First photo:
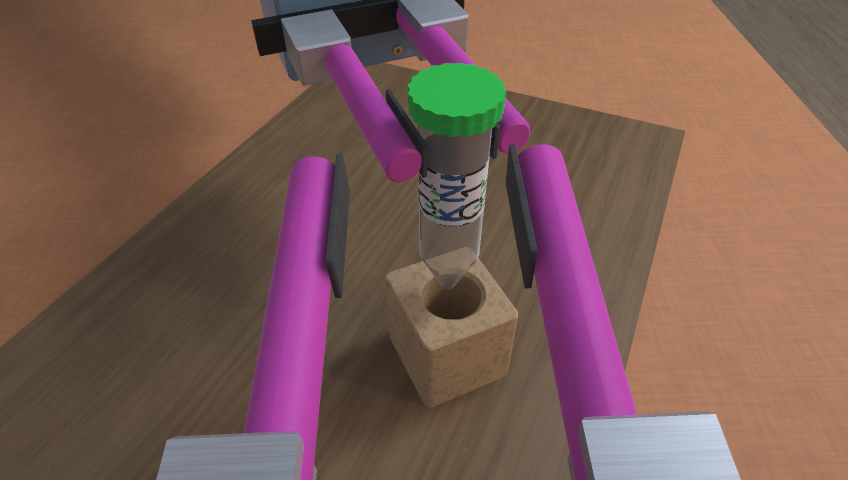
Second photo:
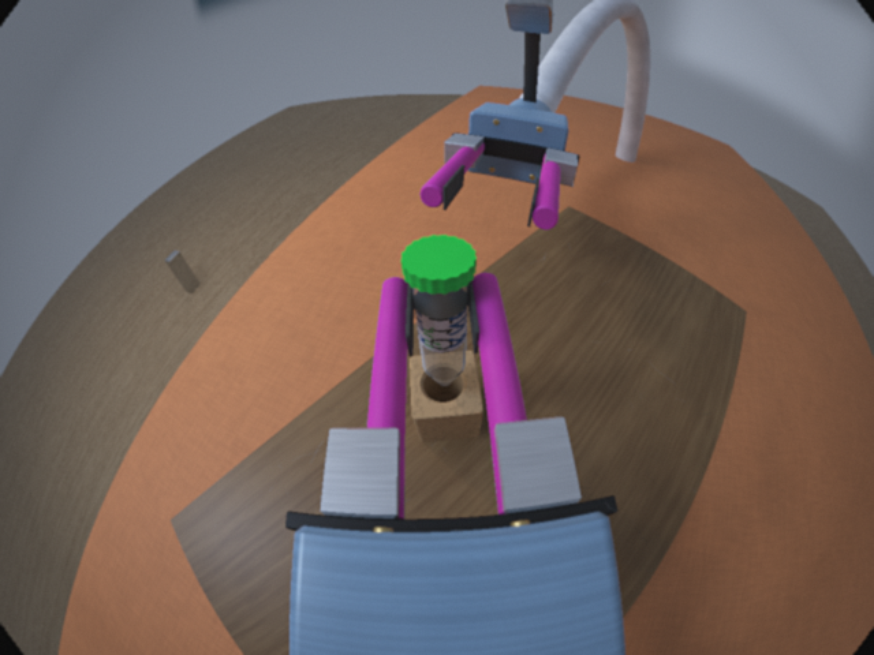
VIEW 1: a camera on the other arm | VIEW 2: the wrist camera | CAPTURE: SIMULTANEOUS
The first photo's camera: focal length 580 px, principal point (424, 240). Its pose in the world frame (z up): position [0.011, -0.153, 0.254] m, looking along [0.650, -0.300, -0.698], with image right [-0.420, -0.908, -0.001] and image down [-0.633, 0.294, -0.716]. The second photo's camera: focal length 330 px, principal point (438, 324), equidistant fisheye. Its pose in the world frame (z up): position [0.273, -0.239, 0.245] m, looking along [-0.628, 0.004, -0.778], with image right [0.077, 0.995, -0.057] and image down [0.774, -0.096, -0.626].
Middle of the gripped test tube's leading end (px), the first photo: (447, 283)
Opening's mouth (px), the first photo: (451, 293)
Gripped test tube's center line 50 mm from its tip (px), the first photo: (451, 204)
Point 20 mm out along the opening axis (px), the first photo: (453, 263)
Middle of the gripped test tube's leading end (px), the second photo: (444, 382)
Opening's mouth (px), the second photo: (443, 382)
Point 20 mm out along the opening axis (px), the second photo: (442, 367)
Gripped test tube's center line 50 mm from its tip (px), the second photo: (442, 334)
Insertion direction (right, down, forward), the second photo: [0.06, 0.63, 0.78]
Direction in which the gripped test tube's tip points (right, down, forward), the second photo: [0.04, 0.66, 0.75]
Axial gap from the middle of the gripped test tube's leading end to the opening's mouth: 4.6 mm
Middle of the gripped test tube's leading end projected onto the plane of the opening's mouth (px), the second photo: (445, 385)
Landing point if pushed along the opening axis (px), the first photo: (447, 290)
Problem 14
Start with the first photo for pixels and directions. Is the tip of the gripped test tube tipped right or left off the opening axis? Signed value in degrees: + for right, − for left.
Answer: 0
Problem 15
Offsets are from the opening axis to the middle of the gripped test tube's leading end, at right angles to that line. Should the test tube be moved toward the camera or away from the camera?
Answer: toward the camera
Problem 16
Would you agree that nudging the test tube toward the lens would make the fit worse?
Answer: No
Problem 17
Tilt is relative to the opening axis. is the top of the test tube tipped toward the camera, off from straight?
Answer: yes
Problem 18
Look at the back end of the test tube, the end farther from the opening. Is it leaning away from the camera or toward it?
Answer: Toward it
